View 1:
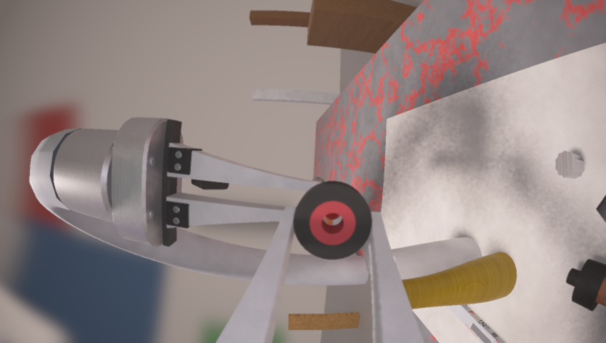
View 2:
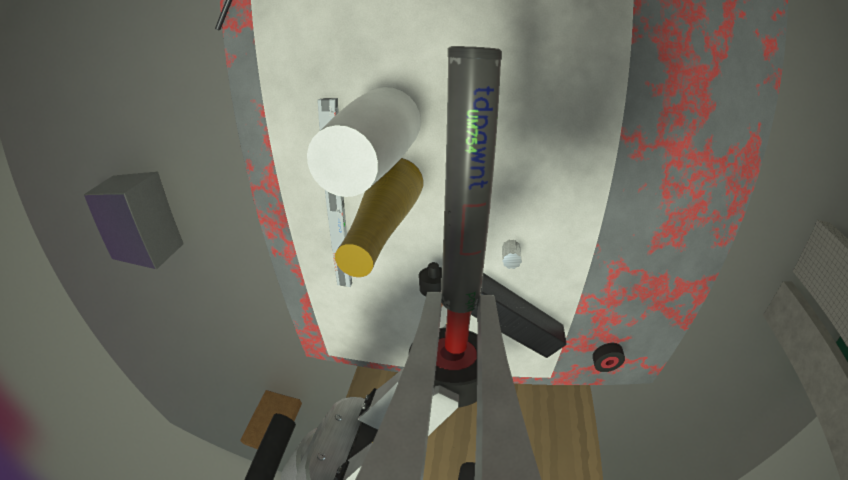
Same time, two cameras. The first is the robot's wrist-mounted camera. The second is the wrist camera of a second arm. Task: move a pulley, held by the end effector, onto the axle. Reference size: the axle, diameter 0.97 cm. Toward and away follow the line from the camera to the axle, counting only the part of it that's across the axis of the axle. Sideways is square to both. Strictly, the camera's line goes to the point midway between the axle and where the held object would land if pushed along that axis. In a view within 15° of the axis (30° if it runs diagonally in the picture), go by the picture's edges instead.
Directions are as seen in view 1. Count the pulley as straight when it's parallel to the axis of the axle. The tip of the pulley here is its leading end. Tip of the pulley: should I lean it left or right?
Left.
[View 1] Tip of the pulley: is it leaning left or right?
Right.
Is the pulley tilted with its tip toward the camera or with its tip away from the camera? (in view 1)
It's tilted 3.8° with its tip away from the camera.
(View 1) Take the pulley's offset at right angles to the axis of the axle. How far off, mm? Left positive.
1 mm
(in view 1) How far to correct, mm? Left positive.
-1 mm
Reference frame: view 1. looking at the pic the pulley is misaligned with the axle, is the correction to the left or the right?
to the right
